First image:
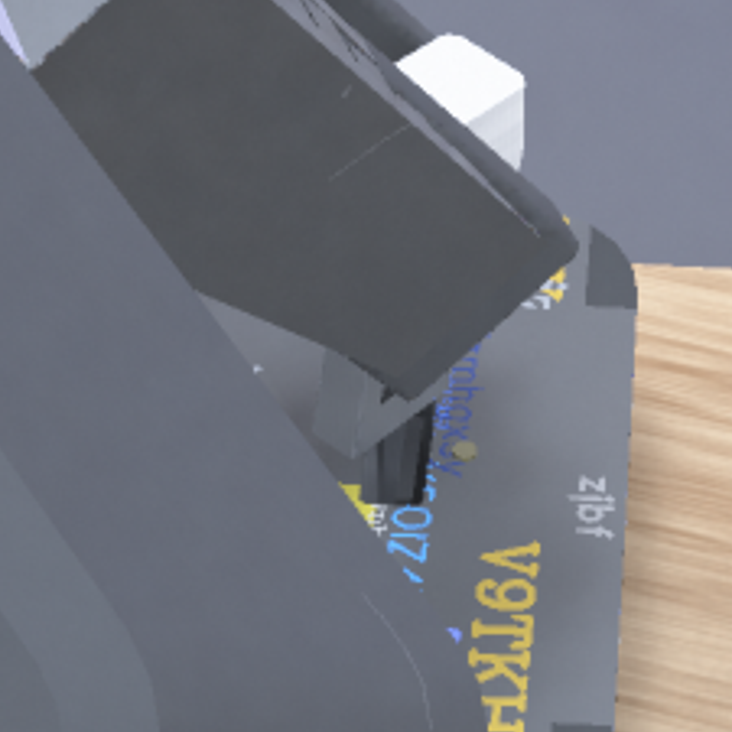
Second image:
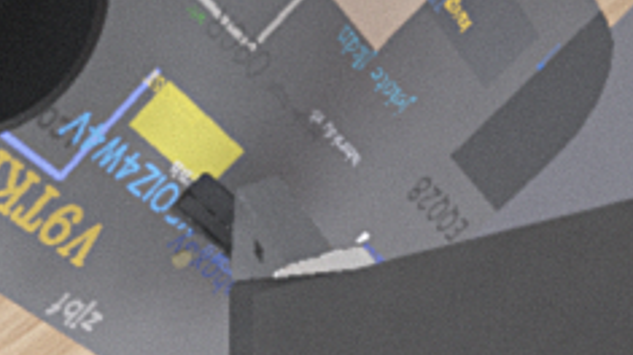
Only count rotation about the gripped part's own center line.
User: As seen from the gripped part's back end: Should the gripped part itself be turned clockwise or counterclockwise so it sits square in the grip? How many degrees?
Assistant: Clockwise, 31.5 degrees
